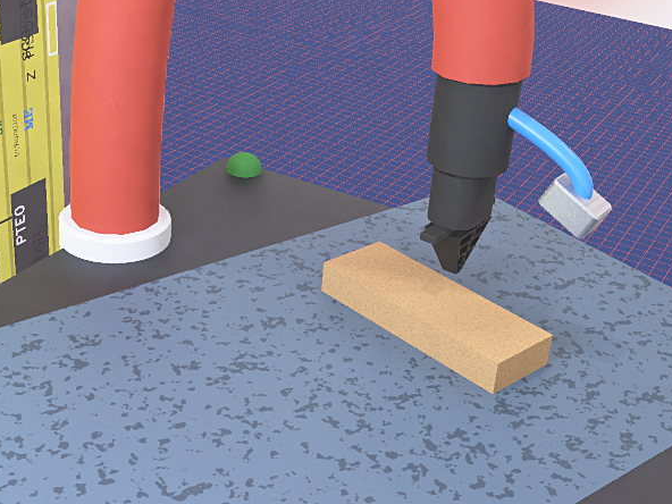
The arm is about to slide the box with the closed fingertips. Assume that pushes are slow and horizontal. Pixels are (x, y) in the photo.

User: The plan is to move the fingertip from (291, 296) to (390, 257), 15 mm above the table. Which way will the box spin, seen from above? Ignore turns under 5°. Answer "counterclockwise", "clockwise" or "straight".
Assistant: clockwise

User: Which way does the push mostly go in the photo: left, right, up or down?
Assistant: right
